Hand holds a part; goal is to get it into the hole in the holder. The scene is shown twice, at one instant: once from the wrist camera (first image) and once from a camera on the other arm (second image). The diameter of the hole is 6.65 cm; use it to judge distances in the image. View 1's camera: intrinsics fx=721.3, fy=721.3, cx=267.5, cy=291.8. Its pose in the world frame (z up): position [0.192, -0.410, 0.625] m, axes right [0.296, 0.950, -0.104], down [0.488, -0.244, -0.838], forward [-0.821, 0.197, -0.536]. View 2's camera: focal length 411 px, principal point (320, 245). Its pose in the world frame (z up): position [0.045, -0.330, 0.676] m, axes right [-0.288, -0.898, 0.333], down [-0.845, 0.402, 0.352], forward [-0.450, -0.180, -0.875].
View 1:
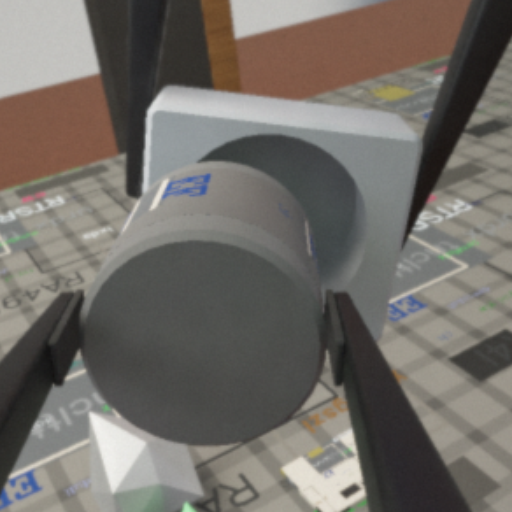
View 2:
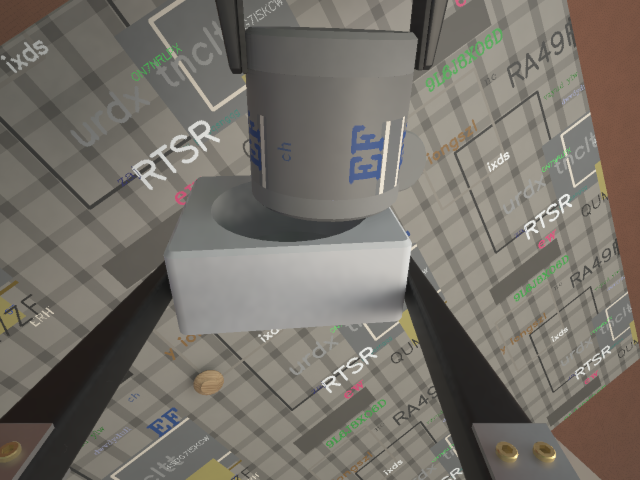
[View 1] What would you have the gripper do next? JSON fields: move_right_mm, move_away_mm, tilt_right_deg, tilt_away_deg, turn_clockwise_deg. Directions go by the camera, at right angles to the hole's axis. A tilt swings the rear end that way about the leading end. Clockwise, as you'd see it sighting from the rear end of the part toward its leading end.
{"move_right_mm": 15.8, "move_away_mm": -7.3, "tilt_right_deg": 1, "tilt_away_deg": -1, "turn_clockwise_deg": 0}
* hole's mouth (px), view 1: (268, 233)
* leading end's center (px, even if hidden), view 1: (219, 253)
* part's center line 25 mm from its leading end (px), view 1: (214, 284)
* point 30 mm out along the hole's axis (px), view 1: (269, 268)
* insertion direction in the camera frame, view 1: [-0.01, -0.42, 0.91]
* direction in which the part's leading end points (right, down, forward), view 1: [0.01, -0.43, 0.90]
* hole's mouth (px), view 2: (291, 203)
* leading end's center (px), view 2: (324, 192)
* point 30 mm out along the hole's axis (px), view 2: (289, 132)
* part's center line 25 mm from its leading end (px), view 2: (326, 136)
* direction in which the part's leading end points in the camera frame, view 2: [-0.03, 0.88, 0.48]
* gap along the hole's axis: 1.0 mm
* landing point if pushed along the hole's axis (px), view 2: (324, 194)
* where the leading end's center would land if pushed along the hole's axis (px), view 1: (219, 251)
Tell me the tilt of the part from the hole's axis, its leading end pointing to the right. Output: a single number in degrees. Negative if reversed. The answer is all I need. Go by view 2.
-1
